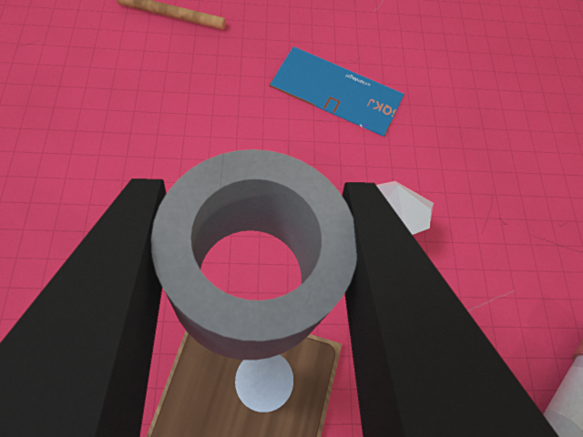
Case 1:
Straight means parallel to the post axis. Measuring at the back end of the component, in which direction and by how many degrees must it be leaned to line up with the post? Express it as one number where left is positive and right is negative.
+2.8°
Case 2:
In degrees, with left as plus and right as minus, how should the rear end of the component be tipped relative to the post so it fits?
+2.8°
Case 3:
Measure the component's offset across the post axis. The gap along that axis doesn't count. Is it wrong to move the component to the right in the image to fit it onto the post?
No
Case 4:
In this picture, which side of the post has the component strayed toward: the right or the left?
It has strayed toward the left.
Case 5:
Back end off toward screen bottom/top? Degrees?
Toward screen top, 2.5°
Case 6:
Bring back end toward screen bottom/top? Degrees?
Toward screen bottom, 2.5°
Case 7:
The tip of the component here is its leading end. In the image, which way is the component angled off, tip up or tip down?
Tip down
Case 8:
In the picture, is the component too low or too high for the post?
It's too high in the picture.
